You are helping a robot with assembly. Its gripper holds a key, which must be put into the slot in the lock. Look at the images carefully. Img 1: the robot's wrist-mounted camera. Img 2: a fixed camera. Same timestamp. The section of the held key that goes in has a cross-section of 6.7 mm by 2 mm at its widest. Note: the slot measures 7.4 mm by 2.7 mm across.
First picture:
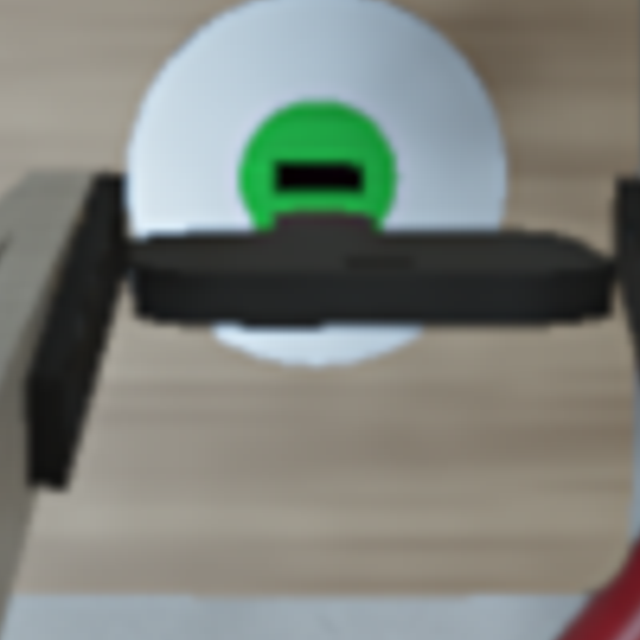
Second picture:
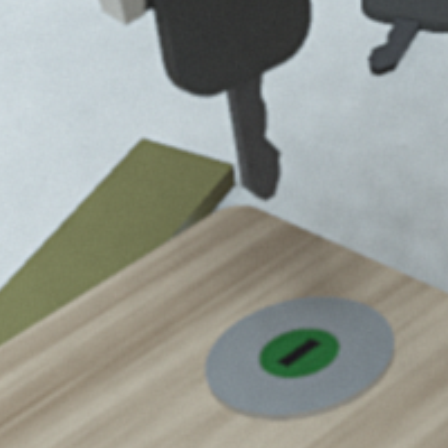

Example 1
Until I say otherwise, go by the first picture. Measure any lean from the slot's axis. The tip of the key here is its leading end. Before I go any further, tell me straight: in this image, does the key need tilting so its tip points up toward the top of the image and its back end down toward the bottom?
Yes
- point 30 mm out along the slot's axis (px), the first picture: [317, 229]
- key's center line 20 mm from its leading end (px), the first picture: [343, 252]
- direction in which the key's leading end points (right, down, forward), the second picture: [0.14, 0.95, 0.29]
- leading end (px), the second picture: [266, 197]
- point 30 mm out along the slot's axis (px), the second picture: [263, 184]
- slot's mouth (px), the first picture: [317, 178]
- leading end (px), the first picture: [318, 222]
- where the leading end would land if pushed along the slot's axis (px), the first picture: [318, 176]
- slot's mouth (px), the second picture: [299, 352]
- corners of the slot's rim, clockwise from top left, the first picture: [270, 161], [364, 161], [364, 195], [270, 195]
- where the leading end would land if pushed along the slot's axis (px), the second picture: [298, 352]
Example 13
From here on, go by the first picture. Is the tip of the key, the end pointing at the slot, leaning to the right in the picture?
No
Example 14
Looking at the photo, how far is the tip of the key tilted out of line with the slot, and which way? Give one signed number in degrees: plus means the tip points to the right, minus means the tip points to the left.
-4°
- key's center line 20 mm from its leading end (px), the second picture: [245, 73]
